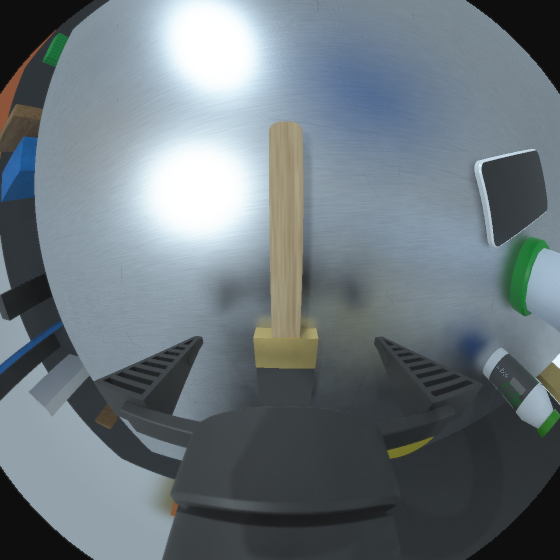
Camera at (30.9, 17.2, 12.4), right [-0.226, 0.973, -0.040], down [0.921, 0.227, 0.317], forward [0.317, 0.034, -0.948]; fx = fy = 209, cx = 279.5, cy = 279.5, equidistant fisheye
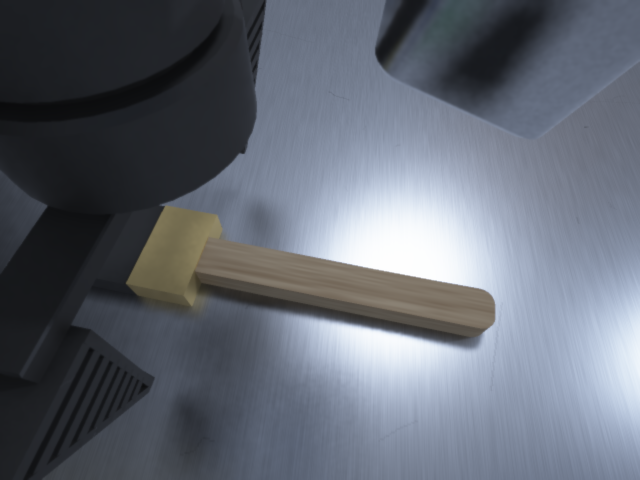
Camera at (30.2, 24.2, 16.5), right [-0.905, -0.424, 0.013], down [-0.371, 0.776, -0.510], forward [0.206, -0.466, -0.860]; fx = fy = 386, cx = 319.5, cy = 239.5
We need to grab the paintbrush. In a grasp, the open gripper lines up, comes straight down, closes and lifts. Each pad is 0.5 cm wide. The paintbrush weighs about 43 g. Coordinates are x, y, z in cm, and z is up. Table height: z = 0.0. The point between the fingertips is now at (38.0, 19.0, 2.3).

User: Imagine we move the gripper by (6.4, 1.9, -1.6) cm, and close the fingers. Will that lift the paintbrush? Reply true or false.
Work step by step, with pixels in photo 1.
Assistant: Open fingertips: (229, 391) and (354, 392)
Their height above the table: 0.7 cm
Way in: clear.
The fingers overlap it by 0.5 cm from their tips.
Width at the pads: 4.1 cm
Once gripped, the pads press on it head-on.
Weight: about 43 g
Center of mass: (286, 321), 7.3 cm horizontally from the middle of where it's gripped
The pads can hold that.
Answer: true

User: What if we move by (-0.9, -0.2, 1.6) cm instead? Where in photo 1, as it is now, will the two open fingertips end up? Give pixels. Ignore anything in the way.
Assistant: (190, 341) and (387, 342)

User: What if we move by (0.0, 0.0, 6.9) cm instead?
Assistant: (150, 430) and (424, 433)

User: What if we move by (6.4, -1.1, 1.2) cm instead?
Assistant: (185, 406) and (326, 416)

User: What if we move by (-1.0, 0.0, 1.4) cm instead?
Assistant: (195, 339) and (390, 339)
